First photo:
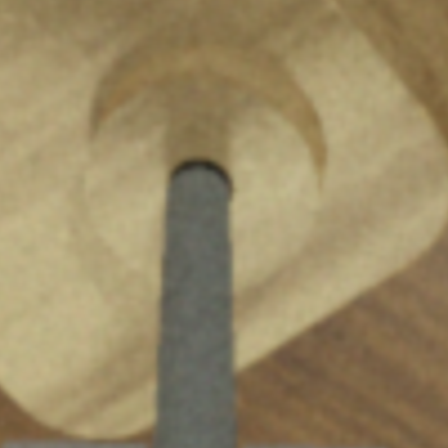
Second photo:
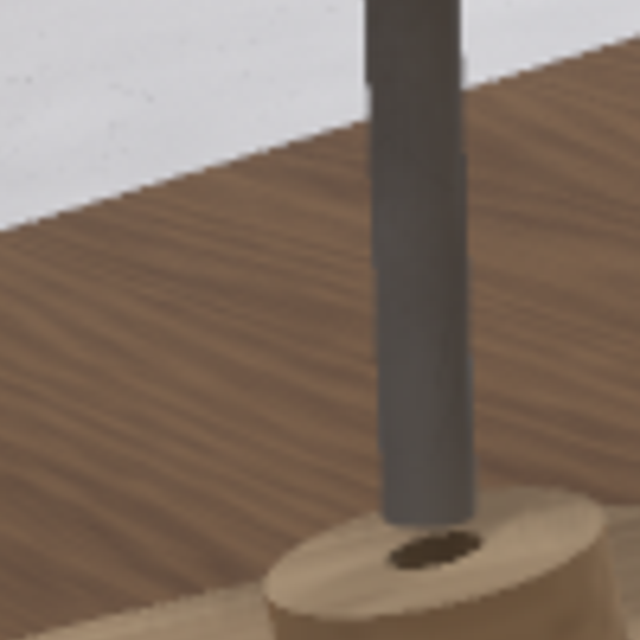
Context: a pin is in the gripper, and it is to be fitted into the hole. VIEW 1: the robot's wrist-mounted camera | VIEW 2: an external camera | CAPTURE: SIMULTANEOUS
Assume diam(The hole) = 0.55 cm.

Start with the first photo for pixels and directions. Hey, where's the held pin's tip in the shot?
(197, 199)
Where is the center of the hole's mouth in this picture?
(200, 188)
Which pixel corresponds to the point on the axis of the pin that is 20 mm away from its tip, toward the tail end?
(196, 295)
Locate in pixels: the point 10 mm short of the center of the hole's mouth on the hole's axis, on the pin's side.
(184, 244)
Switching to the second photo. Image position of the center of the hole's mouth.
(434, 550)
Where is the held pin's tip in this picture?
(429, 514)
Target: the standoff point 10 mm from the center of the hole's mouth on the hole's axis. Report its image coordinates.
(401, 381)
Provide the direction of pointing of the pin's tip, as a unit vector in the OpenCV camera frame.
[0.01, 0.99, 0.15]
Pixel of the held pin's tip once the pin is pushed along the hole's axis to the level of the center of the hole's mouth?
(436, 549)
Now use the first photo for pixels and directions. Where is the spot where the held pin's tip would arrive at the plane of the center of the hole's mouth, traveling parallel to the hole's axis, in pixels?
(201, 187)
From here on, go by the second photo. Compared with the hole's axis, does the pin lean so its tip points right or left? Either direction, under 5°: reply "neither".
Left
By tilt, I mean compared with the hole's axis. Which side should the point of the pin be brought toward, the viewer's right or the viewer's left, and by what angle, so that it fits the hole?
The viewer's right, 9°
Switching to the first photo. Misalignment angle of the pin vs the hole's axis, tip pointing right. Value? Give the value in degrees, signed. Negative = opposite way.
-5
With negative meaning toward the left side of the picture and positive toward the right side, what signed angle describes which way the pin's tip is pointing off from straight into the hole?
-5°
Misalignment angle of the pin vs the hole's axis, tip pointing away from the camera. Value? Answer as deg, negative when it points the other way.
+7
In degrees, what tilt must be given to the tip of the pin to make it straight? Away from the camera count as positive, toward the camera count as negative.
-7°
